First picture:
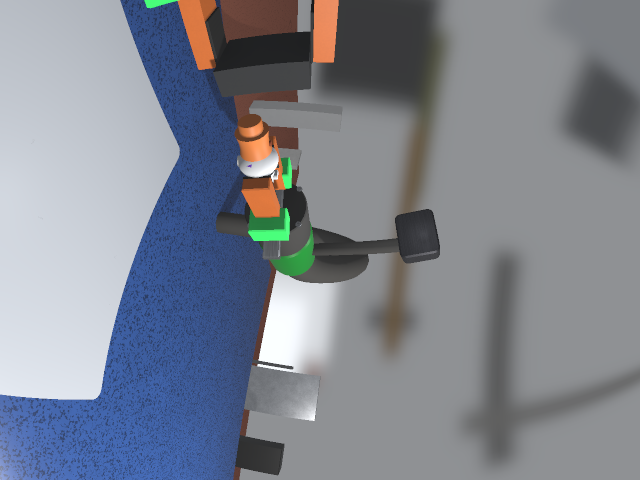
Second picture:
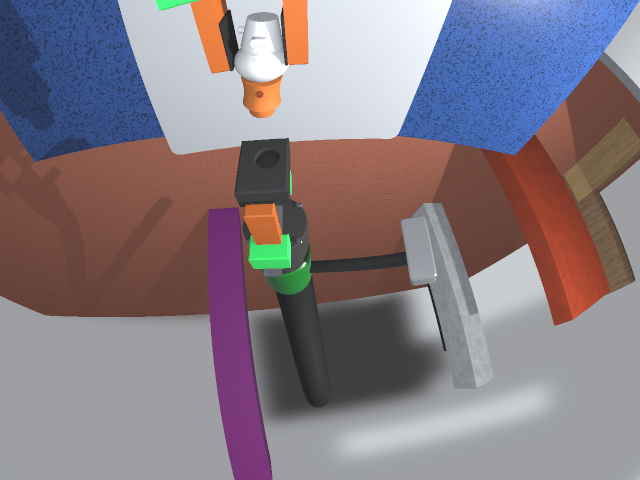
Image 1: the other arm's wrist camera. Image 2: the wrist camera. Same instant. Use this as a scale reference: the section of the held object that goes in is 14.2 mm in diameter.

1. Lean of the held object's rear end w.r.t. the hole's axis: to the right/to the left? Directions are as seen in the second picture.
Right
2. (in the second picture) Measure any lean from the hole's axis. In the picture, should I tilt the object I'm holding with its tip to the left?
No
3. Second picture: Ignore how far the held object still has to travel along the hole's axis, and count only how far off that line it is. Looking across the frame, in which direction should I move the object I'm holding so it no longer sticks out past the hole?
To the left.
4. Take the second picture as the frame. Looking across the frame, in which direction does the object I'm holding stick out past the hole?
To the right.
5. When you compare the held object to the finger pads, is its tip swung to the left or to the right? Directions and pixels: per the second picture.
Left
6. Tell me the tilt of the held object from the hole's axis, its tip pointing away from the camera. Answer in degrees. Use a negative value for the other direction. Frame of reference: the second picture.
0
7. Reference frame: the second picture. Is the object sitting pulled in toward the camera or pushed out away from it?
Pushed out away from the camera, 11.7 mm.
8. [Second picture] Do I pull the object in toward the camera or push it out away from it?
Pull it in toward the camera, 11.7 mm.
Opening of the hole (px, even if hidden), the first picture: (260, 78)
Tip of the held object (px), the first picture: (249, 120)
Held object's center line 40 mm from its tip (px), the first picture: (260, 168)
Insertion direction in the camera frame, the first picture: [-0.03, -0.37, -0.93]
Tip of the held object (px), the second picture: (262, 110)
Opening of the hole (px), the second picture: (266, 157)
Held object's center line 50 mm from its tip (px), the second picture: (262, 28)
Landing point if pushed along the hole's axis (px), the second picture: (268, 143)
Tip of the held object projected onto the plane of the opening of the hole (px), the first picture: (237, 82)
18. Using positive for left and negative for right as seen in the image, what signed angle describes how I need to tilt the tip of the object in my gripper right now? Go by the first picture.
4°
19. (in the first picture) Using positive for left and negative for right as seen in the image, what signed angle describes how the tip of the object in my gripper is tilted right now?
-4°
